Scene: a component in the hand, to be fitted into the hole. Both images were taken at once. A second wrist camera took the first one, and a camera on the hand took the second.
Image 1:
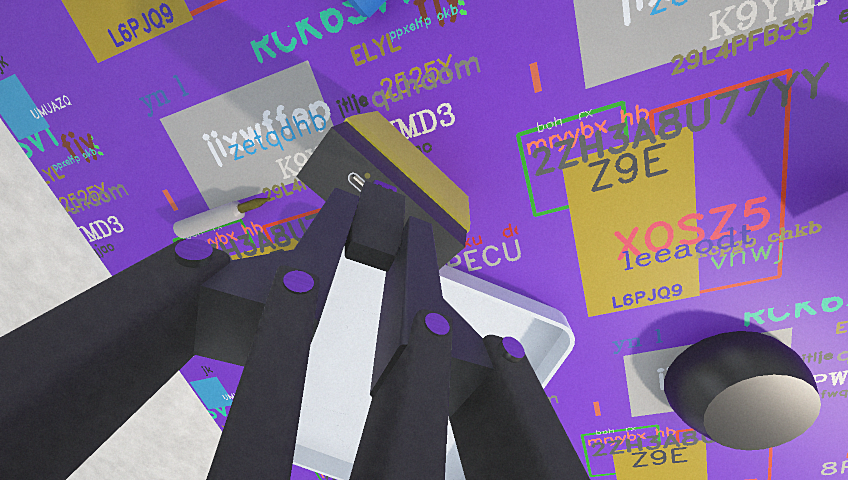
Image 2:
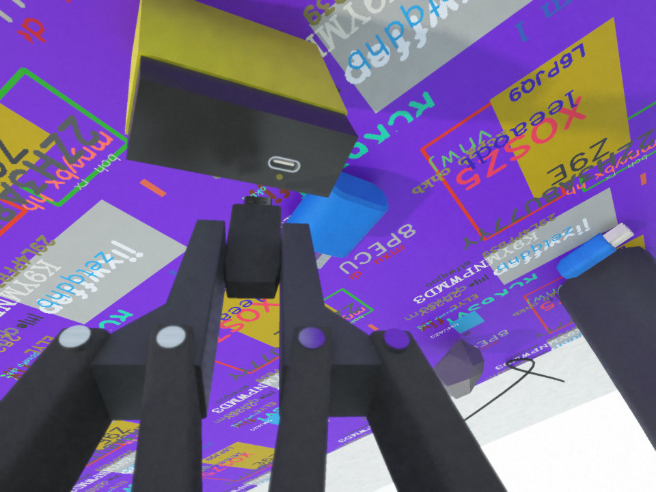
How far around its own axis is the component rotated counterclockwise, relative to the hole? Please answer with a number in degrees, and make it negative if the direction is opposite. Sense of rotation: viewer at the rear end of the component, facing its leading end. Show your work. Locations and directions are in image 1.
Across its leading end, its midline runs from (372, 181) to (396, 190)
Matched to the hole, that would run from (374, 178) to (394, 193)
So it's rolled about 17° counterclockwise
Answer: 17
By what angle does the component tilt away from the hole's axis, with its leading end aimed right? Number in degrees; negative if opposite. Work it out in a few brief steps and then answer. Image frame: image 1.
Leading end at (384, 186)
30 mm back along its center line: (373, 239)
If it were straight, that would be at (353, 223)
The difference has a component of 17.8 px right
At about 3.88 px/mm, that's 17.8 / 3.88 = 4.6 mm
Its rear end leans asin(4.6 / 30) = 9° that way, so its leading end points left
Answer: -9
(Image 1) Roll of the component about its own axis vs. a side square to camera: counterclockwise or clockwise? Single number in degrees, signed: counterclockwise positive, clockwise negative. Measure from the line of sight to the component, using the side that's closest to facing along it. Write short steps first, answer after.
Across its leading end, its midline runs from (372, 181) to (396, 190)
Square to the camera, that would run from (372, 183) to (397, 189)
So it's rolled about 10° clockwise
Answer: -10
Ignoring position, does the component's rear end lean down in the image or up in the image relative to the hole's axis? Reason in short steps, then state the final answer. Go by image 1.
Leading end at (384, 186)
30 mm back along its center line: (373, 239)
If it were straight, that would be at (353, 223)
The difference has a component of 15.9 px down in the image
At about 3.65 px/mm, that's 15.9 / 3.65 = 4.4 mm
Its rear end leans asin(4.4 / 30) = 8° that way, so its leading end points up in the image
Answer: Down
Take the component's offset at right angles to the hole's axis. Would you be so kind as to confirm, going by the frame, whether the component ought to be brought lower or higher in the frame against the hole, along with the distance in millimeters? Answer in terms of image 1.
Lower, 2.2 mm
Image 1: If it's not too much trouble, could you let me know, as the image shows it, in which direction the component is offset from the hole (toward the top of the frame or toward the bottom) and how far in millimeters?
Toward the top of the frame, 2.2 mm
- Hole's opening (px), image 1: (360, 184)
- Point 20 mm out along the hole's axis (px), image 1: (339, 204)
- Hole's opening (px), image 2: (284, 164)
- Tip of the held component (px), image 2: (257, 199)
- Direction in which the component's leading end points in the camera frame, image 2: [-0.08, -0.63, 0.77]
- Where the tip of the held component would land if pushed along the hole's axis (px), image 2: (253, 184)
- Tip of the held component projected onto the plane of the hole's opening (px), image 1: (390, 179)
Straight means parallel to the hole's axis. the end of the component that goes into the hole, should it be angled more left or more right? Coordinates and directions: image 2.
left
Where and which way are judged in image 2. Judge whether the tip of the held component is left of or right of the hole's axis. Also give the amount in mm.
10.5 mm left
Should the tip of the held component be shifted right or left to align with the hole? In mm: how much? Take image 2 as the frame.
10.5 mm right
